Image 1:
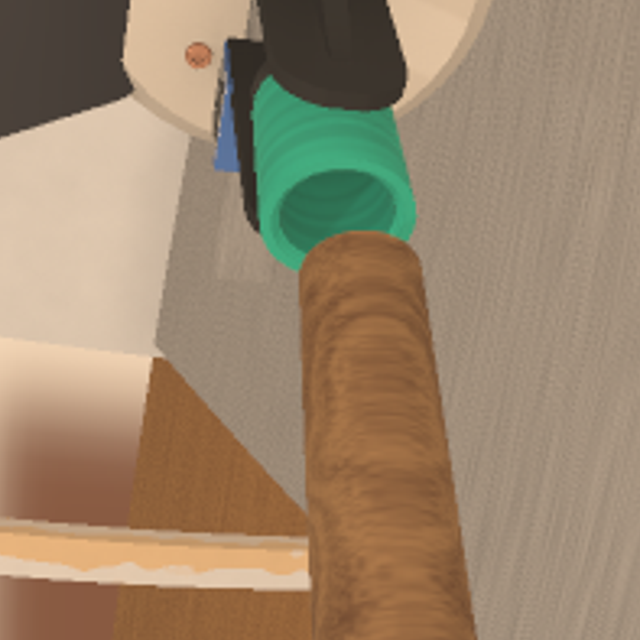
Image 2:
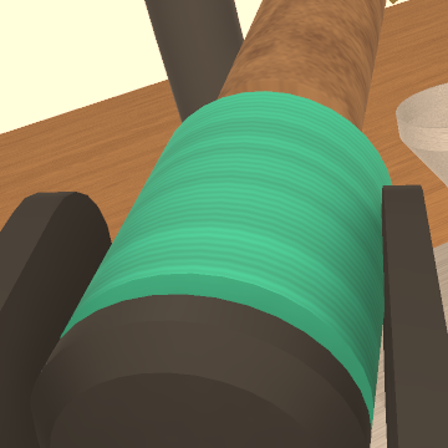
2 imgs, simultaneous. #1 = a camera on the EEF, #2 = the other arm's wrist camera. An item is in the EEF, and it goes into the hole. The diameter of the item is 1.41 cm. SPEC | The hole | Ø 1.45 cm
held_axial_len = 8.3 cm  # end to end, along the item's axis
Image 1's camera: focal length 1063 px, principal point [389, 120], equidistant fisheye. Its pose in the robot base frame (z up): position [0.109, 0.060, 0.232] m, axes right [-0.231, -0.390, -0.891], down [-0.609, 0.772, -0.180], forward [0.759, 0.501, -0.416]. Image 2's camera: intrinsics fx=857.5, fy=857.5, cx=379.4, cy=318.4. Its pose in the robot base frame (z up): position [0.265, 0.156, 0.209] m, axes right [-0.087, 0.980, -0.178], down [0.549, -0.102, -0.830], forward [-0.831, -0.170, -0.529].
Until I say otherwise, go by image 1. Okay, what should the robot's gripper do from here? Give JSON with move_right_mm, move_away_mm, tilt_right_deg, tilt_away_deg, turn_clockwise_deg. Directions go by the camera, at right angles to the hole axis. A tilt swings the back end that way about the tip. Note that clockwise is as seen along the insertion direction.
{"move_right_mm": -1.5, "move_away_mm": 1.1, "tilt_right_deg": 3, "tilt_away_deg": 0, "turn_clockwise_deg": 0}
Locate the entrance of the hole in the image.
[338, 221]
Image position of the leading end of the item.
[360, 275]
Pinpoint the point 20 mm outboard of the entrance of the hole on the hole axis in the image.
[357, 342]
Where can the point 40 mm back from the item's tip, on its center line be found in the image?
[389, 585]
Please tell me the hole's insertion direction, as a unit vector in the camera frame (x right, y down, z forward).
[-0.14, -0.59, 0.80]
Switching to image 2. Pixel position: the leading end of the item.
[280, 150]
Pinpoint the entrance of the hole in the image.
[276, 203]
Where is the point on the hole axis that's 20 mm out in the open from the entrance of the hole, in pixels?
[308, 98]
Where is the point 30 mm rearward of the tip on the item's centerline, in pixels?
[322, 17]
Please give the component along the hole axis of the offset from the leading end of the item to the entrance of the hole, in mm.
11.0 mm
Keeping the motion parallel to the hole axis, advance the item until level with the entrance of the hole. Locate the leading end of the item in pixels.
[259, 214]
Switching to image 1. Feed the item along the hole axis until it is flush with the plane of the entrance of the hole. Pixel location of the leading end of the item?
[349, 212]
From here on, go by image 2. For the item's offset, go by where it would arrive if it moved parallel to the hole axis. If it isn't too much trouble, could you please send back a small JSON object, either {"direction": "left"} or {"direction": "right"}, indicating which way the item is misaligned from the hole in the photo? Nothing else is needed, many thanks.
{"direction": "left"}
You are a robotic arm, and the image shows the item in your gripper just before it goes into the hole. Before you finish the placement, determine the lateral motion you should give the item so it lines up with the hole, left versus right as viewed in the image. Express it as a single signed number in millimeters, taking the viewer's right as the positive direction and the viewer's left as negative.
+1.0 mm
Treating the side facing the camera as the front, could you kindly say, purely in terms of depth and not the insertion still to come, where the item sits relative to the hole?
Behind it
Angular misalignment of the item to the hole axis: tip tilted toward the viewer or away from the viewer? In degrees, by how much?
away, 3°
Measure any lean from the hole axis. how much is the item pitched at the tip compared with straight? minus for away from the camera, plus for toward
-3°
